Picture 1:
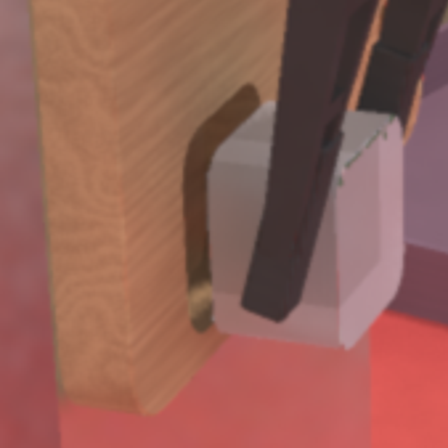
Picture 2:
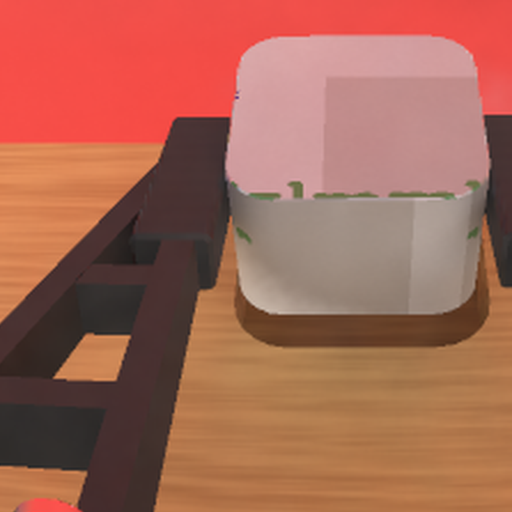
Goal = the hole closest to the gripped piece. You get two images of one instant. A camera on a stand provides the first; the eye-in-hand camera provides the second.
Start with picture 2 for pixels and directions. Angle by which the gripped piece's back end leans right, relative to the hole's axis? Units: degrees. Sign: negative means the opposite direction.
0
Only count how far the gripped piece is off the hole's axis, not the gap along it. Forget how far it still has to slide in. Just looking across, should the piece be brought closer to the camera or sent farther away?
closer
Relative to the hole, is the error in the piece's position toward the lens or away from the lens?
Away from the lens
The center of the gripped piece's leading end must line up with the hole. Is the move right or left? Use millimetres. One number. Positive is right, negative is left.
1
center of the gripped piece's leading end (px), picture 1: [245, 216]
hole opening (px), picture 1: [225, 207]
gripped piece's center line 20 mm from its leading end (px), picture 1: [368, 231]
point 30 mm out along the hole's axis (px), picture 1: [410, 231]
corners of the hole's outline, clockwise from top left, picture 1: [179, 143], [260, 69], [267, 266], [190, 349]
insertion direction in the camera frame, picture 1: [-0.95, -0.16, 0.27]
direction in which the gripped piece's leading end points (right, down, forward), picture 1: [-0.95, -0.16, 0.27]
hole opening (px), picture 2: [361, 249]
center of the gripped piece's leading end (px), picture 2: [357, 226]
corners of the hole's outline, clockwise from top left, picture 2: [248, 165], [473, 164], [495, 346], [229, 347]
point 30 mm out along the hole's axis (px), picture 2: [361, 73]
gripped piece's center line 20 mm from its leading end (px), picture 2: [357, 113]
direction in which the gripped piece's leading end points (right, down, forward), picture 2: [0.02, 0.75, 0.66]
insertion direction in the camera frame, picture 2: [0.02, 0.75, 0.66]
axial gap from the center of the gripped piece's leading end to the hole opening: 3 mm
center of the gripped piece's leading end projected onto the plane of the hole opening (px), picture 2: [357, 242]
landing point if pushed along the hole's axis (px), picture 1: [227, 214]
